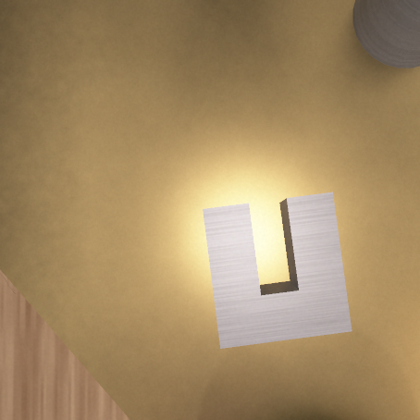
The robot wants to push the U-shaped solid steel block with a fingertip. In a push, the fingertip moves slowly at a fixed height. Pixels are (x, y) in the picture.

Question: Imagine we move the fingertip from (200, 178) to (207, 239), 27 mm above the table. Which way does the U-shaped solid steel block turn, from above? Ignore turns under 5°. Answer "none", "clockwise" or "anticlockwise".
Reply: anticlockwise
